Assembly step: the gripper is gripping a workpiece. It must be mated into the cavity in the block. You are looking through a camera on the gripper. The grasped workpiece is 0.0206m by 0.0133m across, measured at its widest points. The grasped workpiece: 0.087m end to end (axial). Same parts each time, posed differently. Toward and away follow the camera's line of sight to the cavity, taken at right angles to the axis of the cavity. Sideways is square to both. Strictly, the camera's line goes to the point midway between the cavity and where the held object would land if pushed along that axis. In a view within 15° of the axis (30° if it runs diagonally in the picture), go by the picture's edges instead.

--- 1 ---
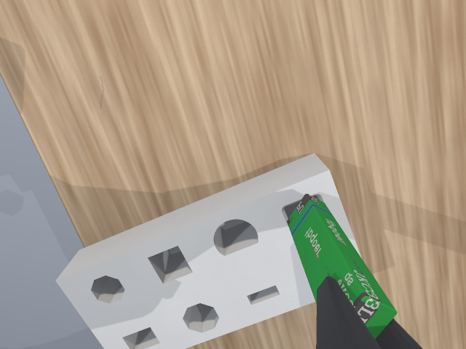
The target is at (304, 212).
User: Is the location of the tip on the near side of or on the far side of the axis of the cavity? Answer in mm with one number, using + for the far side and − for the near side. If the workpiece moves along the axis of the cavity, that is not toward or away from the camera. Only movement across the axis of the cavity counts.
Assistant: -4.8
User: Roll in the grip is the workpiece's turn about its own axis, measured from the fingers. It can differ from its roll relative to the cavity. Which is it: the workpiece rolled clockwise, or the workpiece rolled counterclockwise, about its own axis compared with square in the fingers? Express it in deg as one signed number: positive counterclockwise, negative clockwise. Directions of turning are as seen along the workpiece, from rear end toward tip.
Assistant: 0.0
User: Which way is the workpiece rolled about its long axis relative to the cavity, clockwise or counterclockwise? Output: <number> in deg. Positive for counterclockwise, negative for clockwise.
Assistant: 37.0
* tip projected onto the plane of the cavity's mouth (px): (302, 205)

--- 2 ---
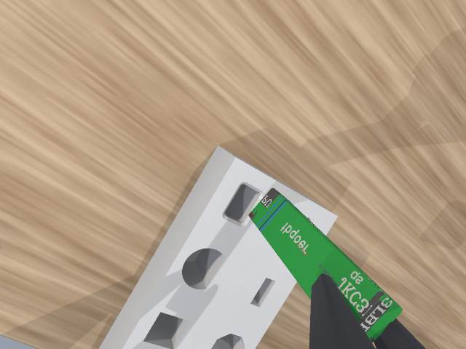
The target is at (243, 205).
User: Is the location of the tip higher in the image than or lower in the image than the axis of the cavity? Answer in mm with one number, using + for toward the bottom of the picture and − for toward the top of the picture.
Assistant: -2.9
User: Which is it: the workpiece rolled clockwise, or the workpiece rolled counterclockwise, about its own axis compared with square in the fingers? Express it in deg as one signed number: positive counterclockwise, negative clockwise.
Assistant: -12.1
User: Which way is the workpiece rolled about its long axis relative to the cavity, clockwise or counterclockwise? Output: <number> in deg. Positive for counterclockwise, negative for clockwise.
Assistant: -8.6
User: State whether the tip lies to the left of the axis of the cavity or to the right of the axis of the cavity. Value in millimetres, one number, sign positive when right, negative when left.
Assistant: 9.1
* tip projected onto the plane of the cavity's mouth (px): (258, 198)

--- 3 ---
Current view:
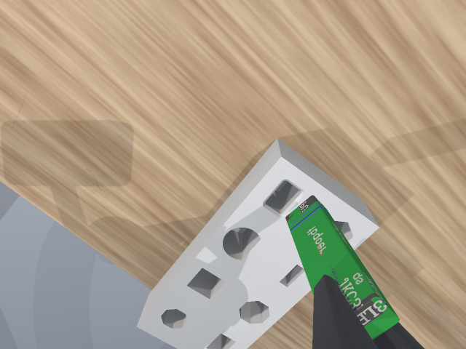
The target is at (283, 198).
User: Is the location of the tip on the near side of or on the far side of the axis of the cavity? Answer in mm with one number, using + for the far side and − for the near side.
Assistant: -2.9
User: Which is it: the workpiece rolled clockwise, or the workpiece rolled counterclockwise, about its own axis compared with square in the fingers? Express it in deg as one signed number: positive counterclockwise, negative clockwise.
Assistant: -17.0
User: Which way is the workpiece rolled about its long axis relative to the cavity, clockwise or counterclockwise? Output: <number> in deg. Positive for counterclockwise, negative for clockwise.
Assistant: -10.4
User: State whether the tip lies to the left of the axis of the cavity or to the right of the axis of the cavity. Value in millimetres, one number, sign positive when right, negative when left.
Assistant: 11.3
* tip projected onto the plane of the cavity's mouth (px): (299, 191)

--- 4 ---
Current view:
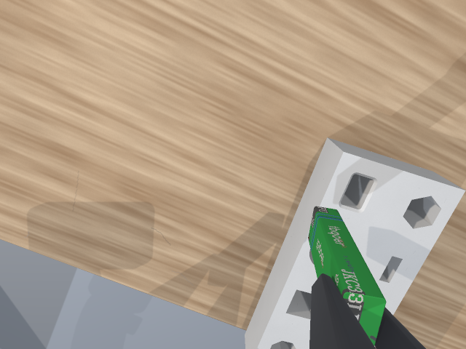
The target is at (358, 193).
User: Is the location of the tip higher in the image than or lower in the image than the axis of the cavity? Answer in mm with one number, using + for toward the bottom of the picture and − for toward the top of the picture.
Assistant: 9.5
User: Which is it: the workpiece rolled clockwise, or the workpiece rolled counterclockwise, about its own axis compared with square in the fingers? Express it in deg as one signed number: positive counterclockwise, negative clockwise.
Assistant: 22.1
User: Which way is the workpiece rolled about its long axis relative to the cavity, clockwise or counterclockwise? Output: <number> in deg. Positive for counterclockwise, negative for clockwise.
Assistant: 10.6
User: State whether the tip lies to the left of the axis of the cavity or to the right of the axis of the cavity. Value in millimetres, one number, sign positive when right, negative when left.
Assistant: -27.1
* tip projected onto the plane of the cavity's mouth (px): (313, 207)

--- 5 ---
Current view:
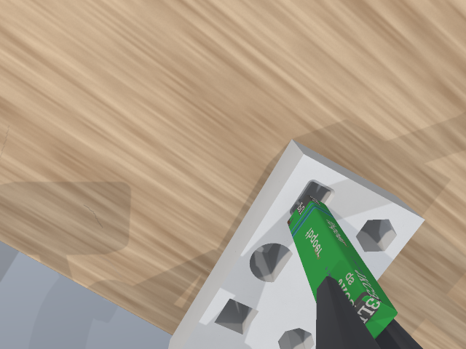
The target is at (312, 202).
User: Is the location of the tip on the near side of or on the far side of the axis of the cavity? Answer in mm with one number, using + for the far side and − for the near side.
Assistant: 3.3
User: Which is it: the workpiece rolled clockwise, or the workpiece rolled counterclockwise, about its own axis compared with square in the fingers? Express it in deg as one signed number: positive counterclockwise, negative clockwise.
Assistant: -1.7
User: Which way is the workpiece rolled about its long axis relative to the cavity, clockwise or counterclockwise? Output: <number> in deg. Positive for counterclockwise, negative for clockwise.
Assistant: -2.6
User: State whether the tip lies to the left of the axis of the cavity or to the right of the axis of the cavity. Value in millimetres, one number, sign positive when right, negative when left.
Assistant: -5.9
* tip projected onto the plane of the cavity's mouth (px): (305, 212)
